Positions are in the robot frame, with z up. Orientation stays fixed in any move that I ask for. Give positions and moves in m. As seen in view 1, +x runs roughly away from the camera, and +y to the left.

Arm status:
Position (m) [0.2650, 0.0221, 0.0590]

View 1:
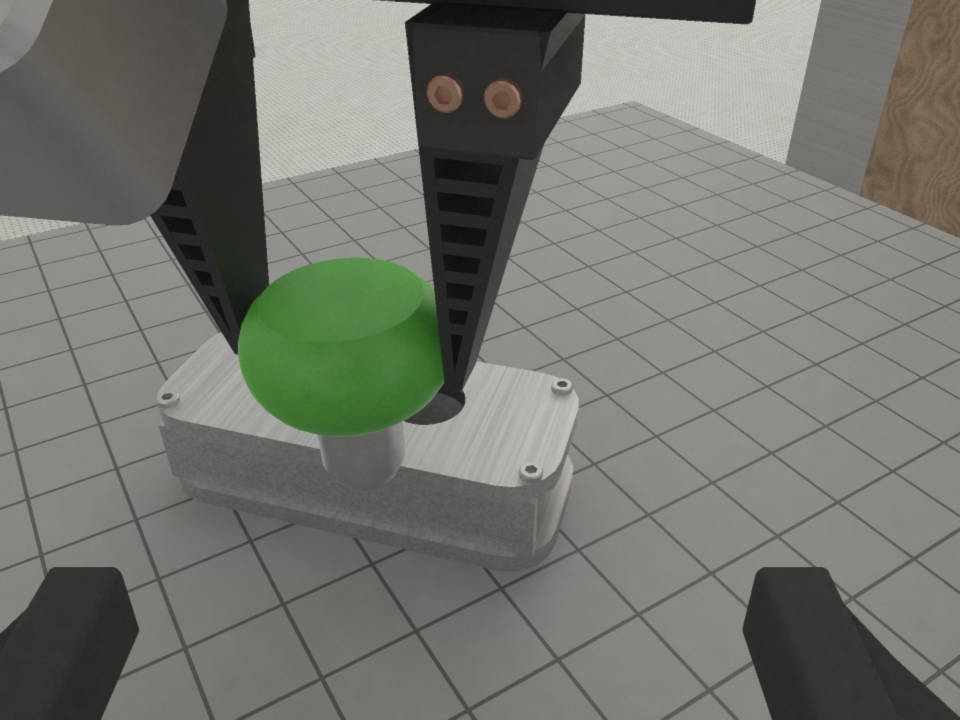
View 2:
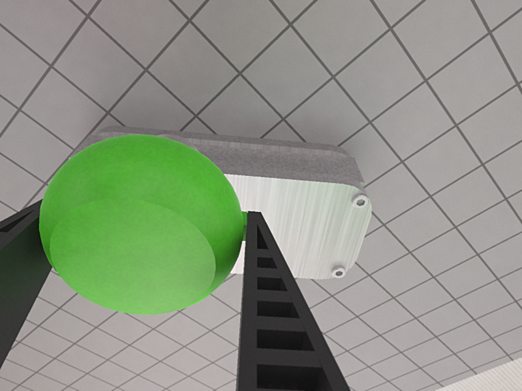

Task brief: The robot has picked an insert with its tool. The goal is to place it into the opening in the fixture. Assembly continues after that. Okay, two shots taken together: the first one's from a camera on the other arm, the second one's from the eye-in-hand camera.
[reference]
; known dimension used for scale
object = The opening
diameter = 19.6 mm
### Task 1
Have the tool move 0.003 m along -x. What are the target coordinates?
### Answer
[0.2620, 0.0221, 0.0590]
